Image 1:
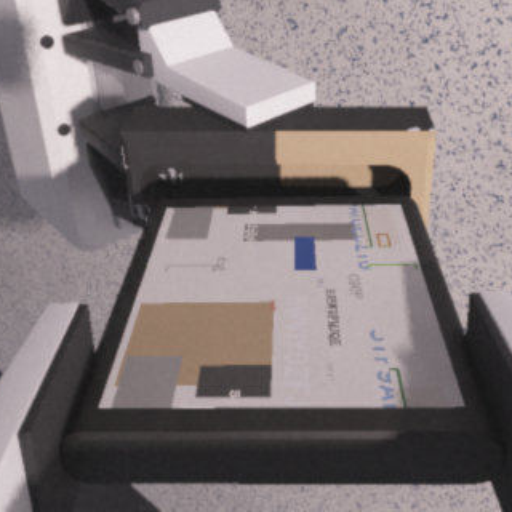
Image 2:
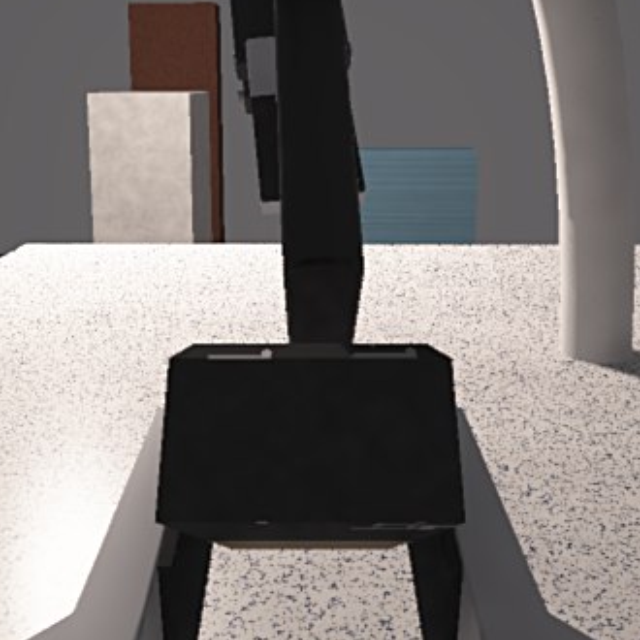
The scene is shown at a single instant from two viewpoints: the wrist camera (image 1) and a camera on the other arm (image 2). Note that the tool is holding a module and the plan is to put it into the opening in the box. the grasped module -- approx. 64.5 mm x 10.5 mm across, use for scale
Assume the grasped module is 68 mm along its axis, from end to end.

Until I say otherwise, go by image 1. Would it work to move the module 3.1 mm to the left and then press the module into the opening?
Not yet. Tilt the module's tail end 2 degrees to the left and 3 degrees further from the camera, pivoting on its leading end. Then make that move, and slide it straight in.
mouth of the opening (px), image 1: x=273, y=191
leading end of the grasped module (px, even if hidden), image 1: x=283, y=214
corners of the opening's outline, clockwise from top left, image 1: x=136, y=163, x=413, y=164, x=409, y=218, x=144, y=215
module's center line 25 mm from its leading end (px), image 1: x=282, y=277
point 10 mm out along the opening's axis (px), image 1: x=271, y=212
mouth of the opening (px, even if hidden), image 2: x=321, y=411
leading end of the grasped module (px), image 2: x=321, y=345
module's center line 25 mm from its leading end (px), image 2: x=313, y=205
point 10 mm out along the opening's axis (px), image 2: x=321, y=344
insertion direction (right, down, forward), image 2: [0.00, 0.90, -0.44]
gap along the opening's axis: 10.8 mm
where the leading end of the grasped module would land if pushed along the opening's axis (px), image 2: x=321, y=414
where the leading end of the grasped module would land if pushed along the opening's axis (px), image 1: x=285, y=191
